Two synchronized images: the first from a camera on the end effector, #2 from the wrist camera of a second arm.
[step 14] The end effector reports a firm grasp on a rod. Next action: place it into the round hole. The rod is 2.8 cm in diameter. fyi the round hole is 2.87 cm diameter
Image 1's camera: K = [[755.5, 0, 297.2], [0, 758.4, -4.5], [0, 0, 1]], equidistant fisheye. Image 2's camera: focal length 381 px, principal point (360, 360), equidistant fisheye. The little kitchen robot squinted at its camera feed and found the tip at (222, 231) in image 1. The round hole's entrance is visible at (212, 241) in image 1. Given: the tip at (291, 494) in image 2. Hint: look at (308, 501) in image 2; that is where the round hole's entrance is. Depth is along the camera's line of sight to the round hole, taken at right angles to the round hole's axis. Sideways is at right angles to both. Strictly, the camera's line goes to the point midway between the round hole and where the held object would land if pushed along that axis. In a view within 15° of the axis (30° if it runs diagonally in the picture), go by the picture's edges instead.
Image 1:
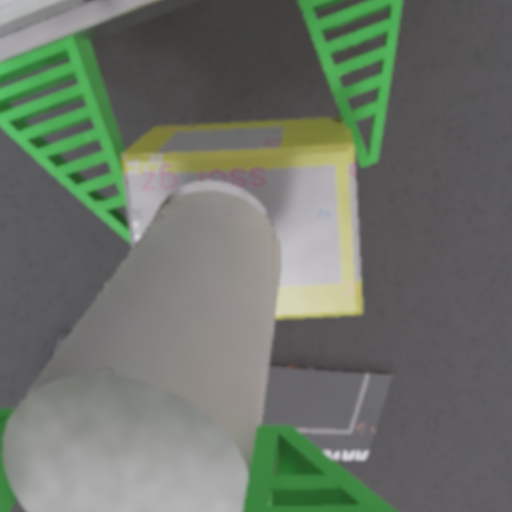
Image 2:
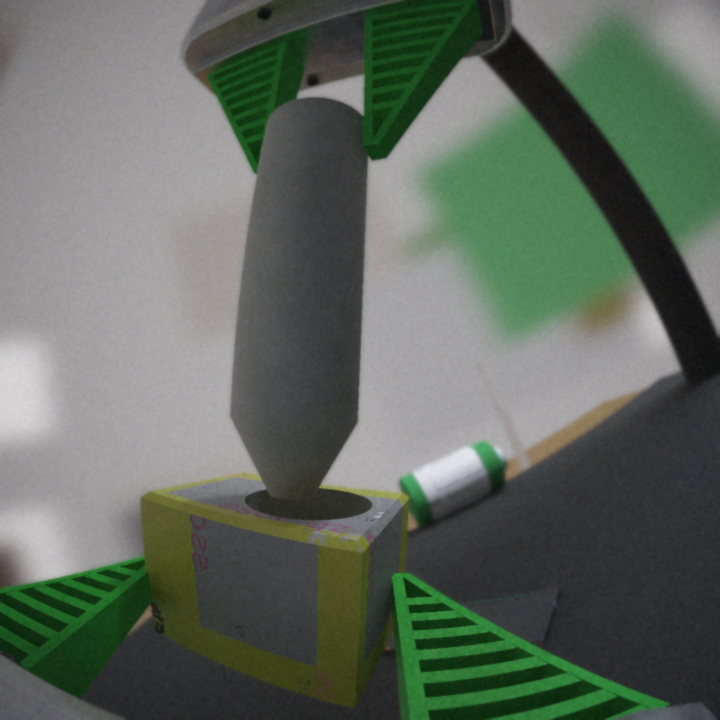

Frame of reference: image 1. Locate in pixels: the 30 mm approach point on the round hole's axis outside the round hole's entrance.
(191, 292)
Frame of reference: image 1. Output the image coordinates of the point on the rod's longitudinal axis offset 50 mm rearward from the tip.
(184, 327)
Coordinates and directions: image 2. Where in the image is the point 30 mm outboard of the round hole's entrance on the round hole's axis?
(313, 368)
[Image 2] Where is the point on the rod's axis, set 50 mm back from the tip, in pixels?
(303, 272)
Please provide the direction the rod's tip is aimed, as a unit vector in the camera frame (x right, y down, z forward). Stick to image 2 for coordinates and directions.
[-0.04, 0.99, -0.12]
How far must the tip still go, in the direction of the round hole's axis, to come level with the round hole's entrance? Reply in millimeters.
1.8 mm
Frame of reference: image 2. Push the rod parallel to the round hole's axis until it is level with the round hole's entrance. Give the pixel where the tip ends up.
(291, 502)
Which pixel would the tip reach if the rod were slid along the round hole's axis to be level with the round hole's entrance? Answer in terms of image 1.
(223, 228)
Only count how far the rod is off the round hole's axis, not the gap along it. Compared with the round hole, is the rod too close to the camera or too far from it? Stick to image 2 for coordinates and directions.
Too close
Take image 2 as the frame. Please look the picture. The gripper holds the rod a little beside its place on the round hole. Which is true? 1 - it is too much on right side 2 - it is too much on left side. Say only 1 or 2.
2
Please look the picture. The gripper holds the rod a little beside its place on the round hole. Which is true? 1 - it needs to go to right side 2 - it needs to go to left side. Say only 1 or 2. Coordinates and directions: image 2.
1
